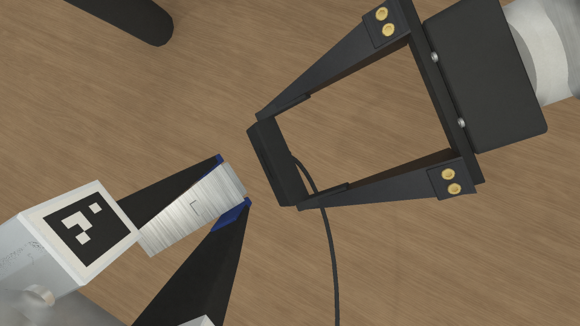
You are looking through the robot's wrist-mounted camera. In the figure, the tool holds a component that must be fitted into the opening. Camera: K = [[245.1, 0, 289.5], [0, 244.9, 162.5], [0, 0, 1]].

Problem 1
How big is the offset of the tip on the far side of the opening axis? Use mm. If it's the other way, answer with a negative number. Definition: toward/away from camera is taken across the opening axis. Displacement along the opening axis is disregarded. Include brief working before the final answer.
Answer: Tip at (237, 177), opening at (265, 164)
Gap along the axis ≈ 21.1 mm
Pushed straight in, it lands at (263, 164)
Its miss has a component of 1.2 px to the far side
Scale that way ≈ 0.65 px/mm
Offset = 1.2 / 0.65 = 1.8 mm
Final answer: 1.8

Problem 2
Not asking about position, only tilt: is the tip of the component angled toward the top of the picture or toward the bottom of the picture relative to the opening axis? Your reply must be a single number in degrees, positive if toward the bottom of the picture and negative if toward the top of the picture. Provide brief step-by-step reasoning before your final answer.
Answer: Tip at (237, 177)
50 mm back along its center line: (163, 229)
If it were straight, that would be at (154, 214)
The difference has a component of 16.8 px toward the bottom of the picture
At about 1.86 px/mm, that's 16.8 / 1.86 = 9.0 mm
Its back end leans asin(9.0 / 50) = 10° that way, so its tip points toward the top of the picture
Final answer: -10

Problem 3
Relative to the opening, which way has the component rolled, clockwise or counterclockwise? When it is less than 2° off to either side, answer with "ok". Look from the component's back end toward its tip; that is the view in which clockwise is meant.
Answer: Clockwise

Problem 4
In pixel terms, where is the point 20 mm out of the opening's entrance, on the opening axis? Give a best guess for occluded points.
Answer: (239, 176)

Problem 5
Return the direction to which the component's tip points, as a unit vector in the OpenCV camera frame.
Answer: [0.68, -0.53, 0.51]
